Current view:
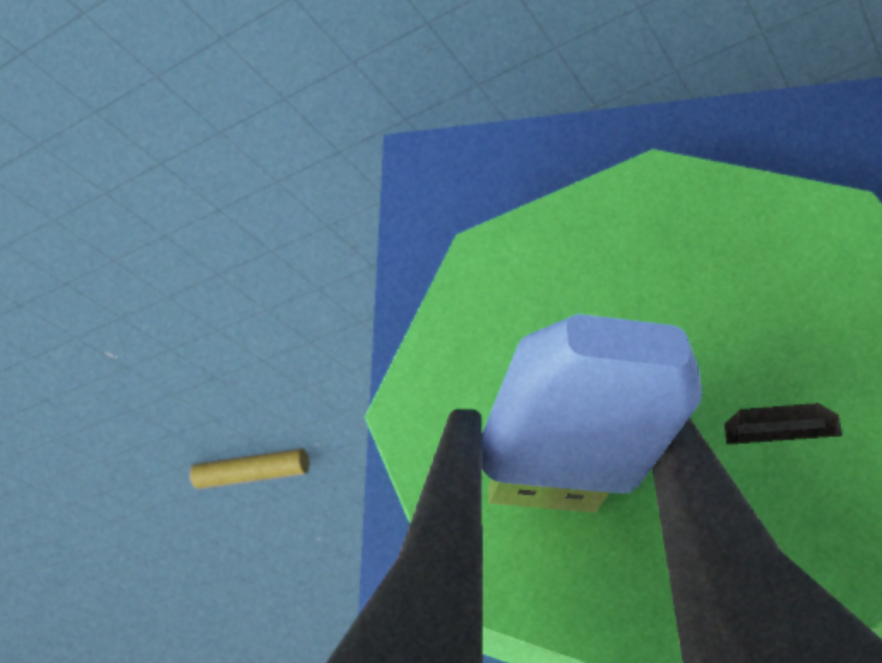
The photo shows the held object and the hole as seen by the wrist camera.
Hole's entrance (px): (781, 423)
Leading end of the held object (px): (542, 493)
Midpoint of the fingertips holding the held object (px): (566, 432)
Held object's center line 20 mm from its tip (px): (585, 416)
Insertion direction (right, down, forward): [0.15, 0.44, 0.89]
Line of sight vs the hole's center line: 29.5°
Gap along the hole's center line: 2.5 mm
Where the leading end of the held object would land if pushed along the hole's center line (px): (544, 501)
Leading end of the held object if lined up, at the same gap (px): (783, 413)
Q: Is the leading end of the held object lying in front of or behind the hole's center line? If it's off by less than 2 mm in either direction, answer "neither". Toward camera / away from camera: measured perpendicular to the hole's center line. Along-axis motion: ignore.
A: In front
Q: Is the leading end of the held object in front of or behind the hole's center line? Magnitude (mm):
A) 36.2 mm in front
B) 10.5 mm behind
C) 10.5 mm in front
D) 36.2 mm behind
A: C
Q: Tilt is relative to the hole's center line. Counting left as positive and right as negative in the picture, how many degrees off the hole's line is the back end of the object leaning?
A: -20.4°
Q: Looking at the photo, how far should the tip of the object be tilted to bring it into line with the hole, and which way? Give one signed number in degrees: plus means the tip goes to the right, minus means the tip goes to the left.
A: 20.4°
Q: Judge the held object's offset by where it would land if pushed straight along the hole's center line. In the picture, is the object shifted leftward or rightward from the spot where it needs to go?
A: It's shifted leftward.
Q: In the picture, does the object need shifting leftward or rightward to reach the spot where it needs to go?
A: It needs shifting rightward.
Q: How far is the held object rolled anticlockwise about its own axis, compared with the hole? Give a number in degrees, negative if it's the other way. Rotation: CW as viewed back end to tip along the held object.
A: 0.0
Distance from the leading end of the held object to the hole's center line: 32.6 mm
